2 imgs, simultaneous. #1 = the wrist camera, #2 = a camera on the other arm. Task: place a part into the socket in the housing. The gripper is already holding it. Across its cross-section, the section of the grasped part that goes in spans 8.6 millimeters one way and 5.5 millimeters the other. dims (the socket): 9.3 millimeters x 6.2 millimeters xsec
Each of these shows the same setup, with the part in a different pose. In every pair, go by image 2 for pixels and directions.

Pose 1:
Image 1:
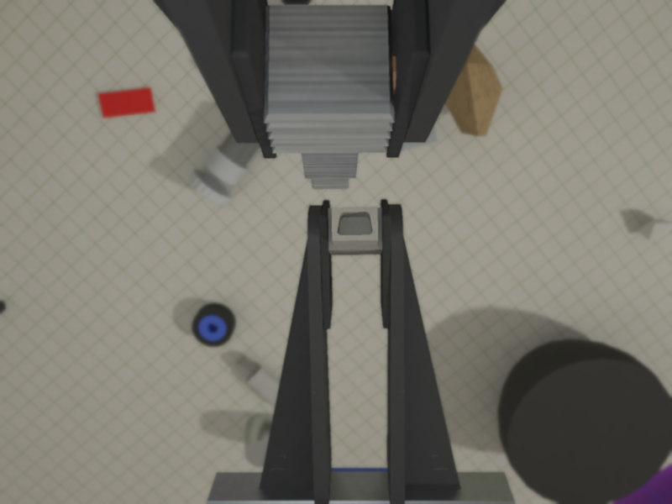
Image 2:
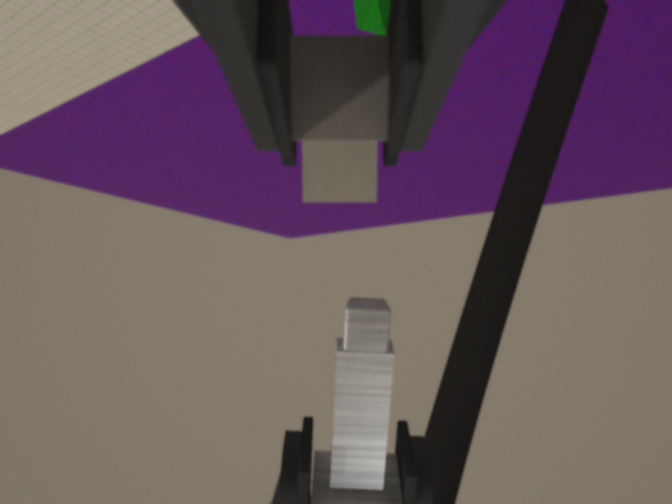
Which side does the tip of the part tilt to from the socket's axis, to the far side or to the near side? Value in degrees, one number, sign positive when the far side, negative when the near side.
-5.7
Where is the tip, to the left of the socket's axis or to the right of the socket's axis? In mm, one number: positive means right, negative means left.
+5.1
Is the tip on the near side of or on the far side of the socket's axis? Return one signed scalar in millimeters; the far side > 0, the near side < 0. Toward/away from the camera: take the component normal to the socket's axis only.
+7.6
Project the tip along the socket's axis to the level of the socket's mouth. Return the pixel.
[368, 194]

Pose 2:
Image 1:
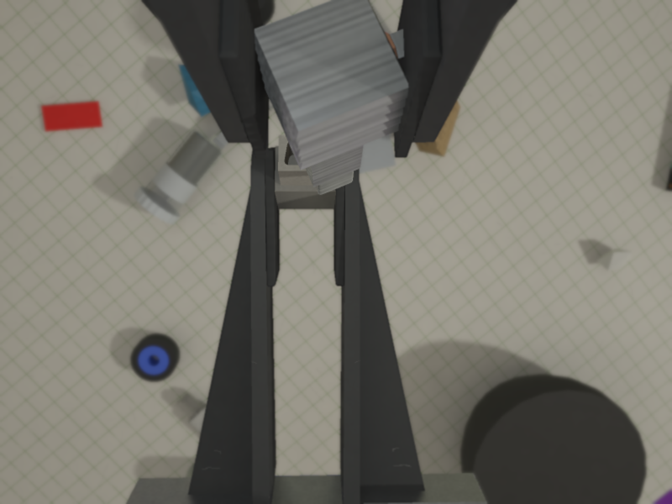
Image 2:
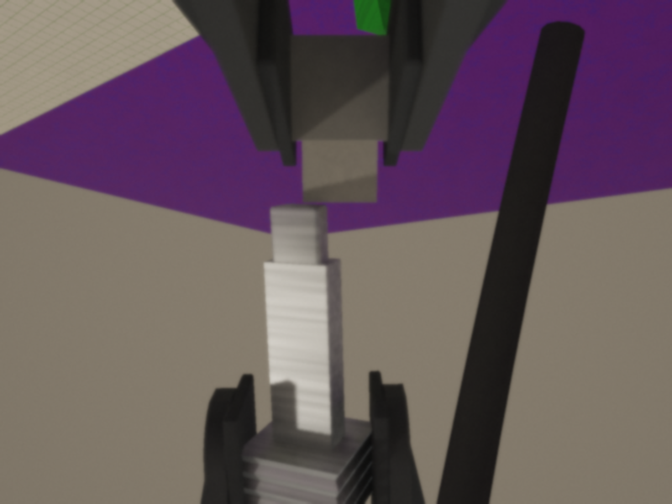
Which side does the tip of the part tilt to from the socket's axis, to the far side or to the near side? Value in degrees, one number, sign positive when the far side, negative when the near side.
+1.4
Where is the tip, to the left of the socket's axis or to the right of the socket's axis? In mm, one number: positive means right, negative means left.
-6.5
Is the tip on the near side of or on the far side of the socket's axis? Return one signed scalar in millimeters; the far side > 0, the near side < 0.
-6.2
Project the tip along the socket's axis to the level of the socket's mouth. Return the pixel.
[300, 203]

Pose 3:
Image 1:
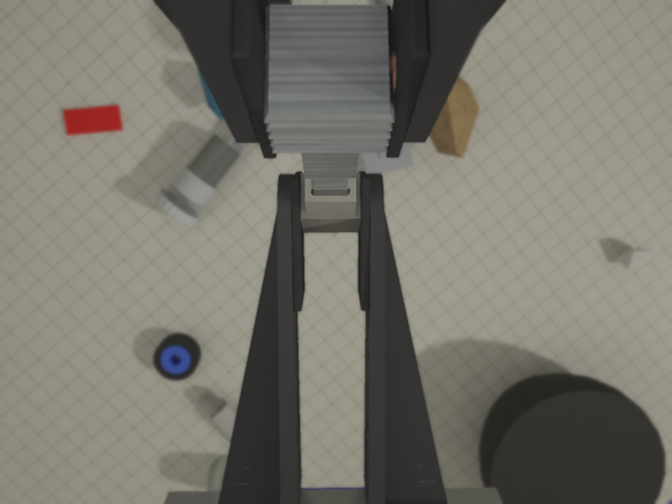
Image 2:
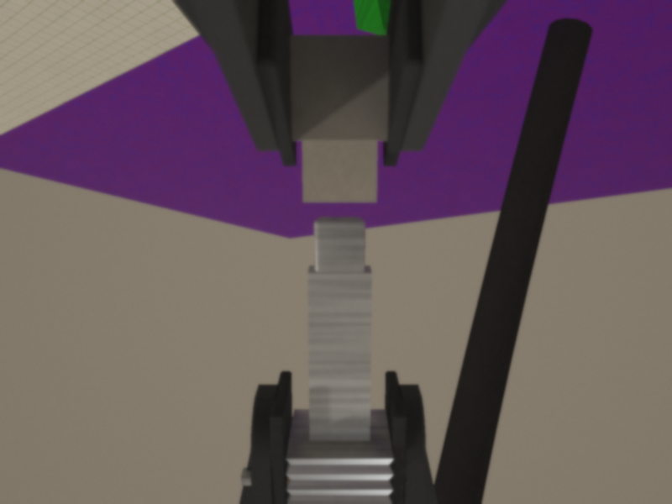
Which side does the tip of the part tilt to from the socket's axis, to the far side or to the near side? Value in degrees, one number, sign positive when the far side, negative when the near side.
0.0
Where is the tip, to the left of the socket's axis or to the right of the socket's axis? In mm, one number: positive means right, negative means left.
0.0
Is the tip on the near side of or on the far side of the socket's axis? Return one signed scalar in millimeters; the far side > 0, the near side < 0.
0.0
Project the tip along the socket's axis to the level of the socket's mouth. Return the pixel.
[339, 199]

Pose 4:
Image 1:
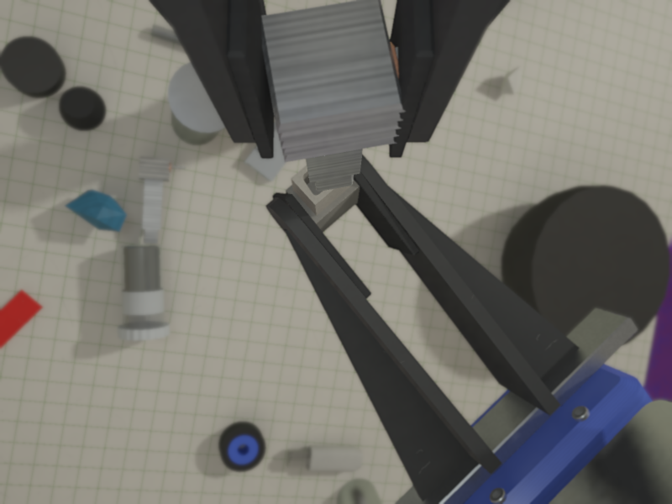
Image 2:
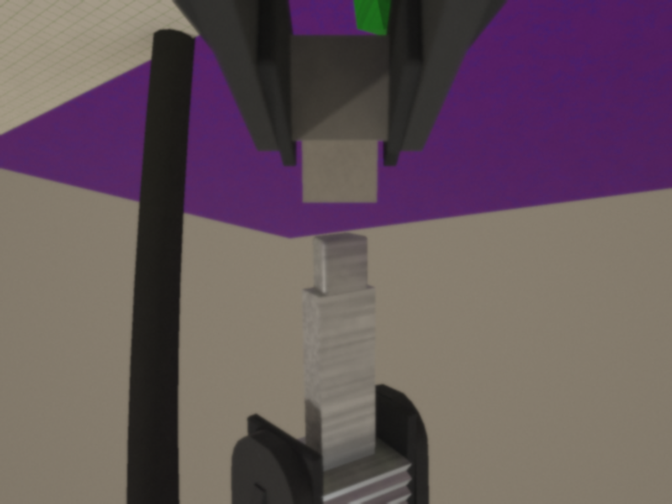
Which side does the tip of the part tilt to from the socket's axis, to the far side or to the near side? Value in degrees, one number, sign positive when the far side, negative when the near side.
0.0
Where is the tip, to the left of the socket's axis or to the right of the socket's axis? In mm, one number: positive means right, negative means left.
-0.2
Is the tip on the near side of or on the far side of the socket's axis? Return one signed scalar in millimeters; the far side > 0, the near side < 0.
-3.7
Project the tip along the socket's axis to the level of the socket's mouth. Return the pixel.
[338, 201]

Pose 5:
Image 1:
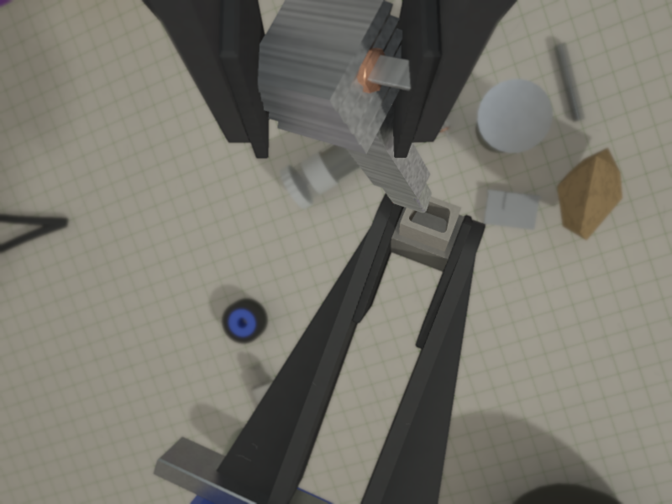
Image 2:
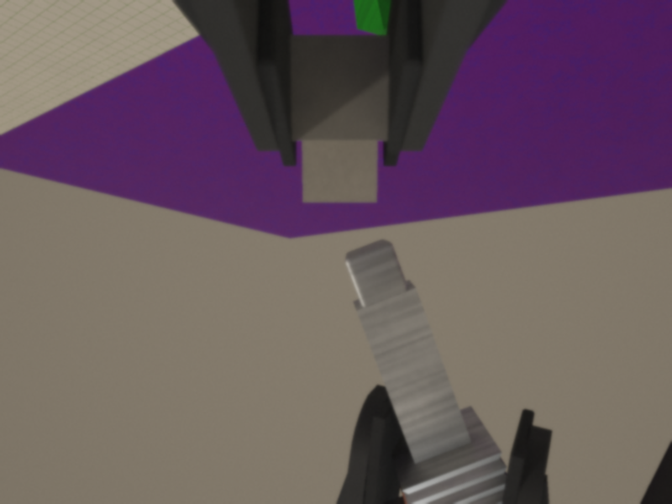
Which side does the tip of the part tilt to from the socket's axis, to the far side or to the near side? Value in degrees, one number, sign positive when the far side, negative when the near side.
-1.0
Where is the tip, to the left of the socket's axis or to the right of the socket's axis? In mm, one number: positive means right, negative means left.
+4.6
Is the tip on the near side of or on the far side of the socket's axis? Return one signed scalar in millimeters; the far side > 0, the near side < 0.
-0.2
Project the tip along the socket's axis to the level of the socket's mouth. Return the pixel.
[366, 199]

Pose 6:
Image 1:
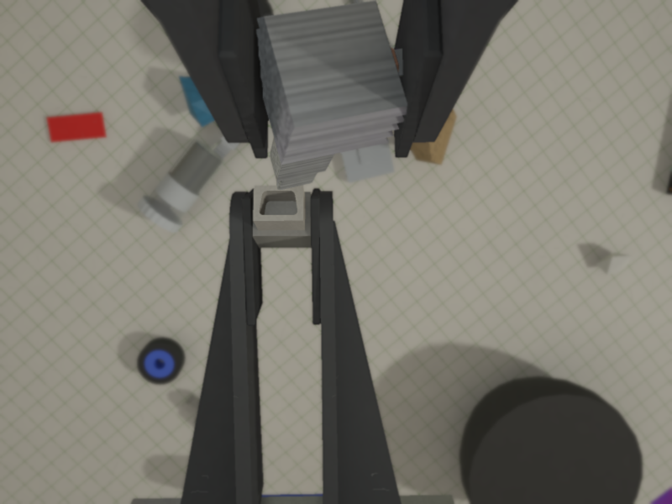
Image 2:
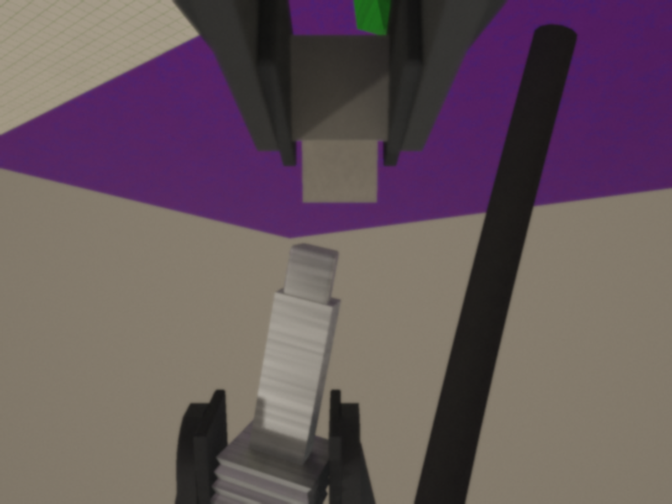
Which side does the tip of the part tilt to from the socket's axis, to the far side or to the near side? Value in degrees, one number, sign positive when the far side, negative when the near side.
+0.6
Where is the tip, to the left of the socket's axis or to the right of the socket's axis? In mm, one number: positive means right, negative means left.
-4.0
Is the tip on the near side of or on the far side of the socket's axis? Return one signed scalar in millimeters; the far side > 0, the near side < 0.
+3.8
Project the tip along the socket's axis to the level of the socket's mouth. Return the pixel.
[316, 196]
